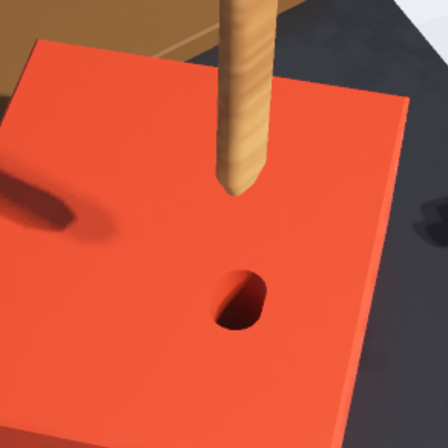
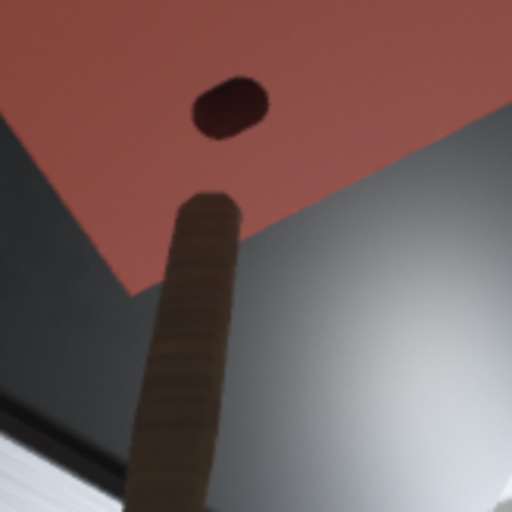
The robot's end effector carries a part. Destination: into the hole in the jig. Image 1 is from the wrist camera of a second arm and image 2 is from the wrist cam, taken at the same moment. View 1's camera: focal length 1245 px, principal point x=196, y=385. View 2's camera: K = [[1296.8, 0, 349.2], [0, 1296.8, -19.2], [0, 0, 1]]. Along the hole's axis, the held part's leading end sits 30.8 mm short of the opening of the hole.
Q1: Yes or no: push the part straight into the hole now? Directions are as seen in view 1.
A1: No. Roll the part 29 degrees anticlockwise, as seen from its rear end. Then push it straight in.
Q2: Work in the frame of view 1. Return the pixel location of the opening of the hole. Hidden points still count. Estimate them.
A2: x=238, y=299
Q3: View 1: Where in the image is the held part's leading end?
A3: x=240, y=184
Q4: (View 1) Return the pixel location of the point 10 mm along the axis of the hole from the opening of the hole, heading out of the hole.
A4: x=238, y=264
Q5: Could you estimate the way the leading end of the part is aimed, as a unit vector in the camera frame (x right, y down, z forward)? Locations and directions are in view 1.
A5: [0.00, 0.52, 0.85]
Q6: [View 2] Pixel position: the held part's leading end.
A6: x=211, y=200
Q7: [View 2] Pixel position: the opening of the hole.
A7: x=230, y=108
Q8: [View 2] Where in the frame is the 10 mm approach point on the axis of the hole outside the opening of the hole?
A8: x=225, y=135
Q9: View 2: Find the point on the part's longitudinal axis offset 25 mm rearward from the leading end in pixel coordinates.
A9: x=195, y=303
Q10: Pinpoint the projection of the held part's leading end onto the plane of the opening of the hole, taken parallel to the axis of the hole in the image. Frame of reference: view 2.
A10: x=228, y=110
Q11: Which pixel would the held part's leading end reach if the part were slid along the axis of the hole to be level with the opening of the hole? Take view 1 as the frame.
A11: x=238, y=301
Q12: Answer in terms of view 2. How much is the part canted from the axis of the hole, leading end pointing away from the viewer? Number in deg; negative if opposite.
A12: -1
